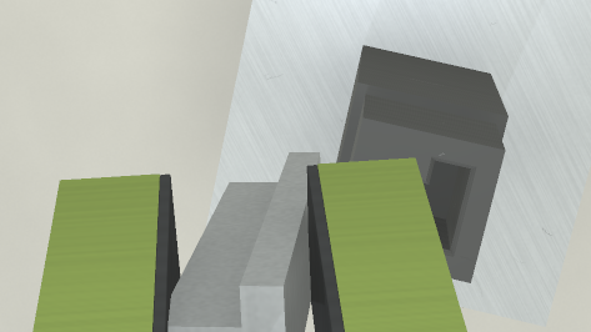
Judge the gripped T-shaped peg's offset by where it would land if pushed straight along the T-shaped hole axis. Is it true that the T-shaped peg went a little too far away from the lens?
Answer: No
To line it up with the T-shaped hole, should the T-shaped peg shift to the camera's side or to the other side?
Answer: the other side
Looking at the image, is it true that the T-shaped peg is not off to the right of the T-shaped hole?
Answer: Yes
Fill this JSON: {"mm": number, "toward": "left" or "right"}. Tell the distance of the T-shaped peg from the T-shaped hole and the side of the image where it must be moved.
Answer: {"mm": 23.5, "toward": "right"}
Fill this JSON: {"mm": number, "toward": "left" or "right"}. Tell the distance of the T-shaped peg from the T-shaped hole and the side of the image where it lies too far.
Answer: {"mm": 23.5, "toward": "left"}
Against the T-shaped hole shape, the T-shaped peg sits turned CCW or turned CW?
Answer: CCW
